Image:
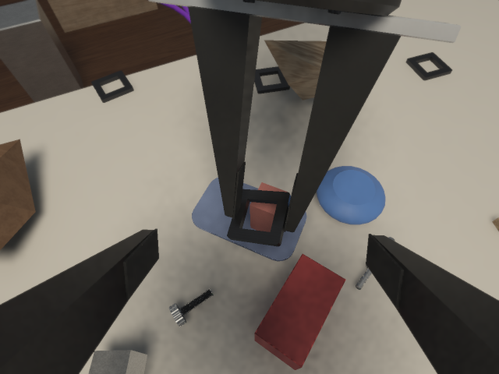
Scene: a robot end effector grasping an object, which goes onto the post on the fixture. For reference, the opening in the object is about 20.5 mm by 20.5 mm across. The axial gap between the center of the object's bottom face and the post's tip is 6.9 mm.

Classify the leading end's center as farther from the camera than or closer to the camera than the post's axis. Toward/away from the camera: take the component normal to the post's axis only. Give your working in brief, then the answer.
Leading end at (260, 217), post at (269, 198)
Gap along the axis ≈ 6.9 mm
Pushed straight on, it lands at (260, 222)
Its miss has a component of 24.3 px closer to the camera
Scale that way ≈ 1.33 px/mm
Offset = 24.3 / 1.33 = 18.3 mm
Answer: closer
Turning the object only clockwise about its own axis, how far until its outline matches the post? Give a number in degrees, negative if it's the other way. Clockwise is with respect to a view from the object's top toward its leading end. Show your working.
Across its leading end, its midline runs from (253, 243) to (266, 193)
Matched to the post, that would run from (249, 242) to (270, 194)
So it's rolled about 9° counterclockwise
Answer: +9
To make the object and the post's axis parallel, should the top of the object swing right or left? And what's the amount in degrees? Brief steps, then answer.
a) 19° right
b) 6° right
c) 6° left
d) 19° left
Leading end at (260, 217)
10 mm back along its center line: (255, 210)
If it were straight, that would be at (260, 210)
The difference has a component of 5.3 px left
At about 1.66 px/mm, that's 5.3 / 1.66 = 3.2 mm
Its top leans asin(3.2 / 10) = 19° that way, so its leading end points right
Answer: a
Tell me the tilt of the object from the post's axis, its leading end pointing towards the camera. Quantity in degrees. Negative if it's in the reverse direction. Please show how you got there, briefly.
Leading end at (260, 217)
10 mm back along its center line: (255, 210)
If it were straight, that would be at (260, 210)
The difference has a component of 0.6 px closer to the camera
At about 1.47 px/mm, that's 0.6 / 1.47 = 0.4 mm
Its top leans asin(0.4 / 10) = 2° that way, so its leading end points farther from the camera
Answer: -2
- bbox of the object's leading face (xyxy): [229, 192, 292, 247]
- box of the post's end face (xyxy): [249, 182, 288, 216]
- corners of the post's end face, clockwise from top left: (261, 182), (288, 192), (277, 216), (249, 205)
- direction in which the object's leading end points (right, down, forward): [0.34, 0.49, 0.80]
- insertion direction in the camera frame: [0.02, 0.54, 0.84]
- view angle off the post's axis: 30°
